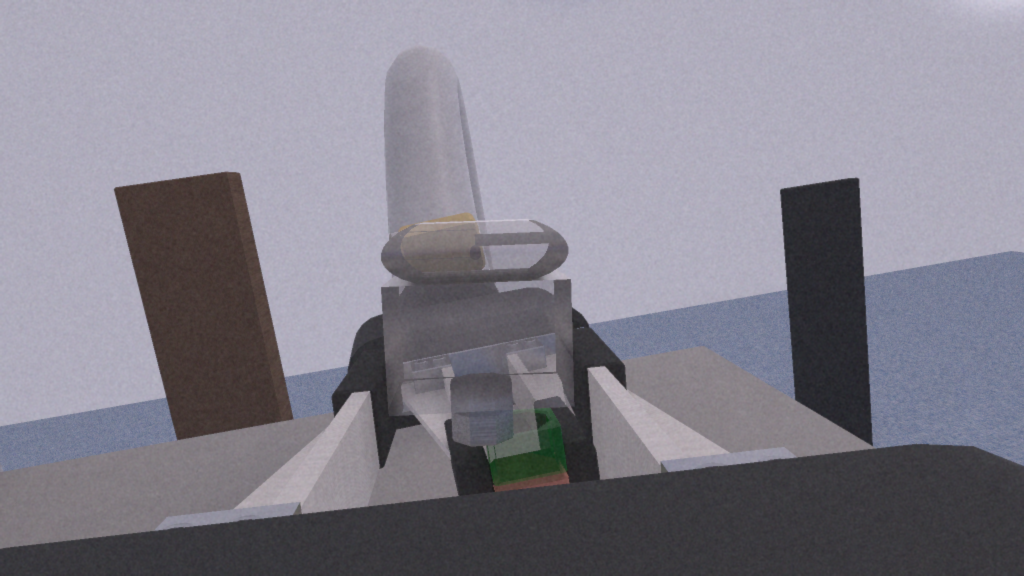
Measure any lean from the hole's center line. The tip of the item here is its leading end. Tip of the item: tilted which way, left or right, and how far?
7° to the left
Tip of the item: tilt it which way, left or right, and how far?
7° to the right
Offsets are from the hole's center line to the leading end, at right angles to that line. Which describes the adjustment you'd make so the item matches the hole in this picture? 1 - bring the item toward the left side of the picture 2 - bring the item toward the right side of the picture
2
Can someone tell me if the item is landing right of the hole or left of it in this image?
It's landing left of it.
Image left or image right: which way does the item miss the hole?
Image left
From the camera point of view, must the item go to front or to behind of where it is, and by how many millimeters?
To behind, 9.4 mm
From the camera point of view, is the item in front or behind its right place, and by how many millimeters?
In front, 9.4 mm
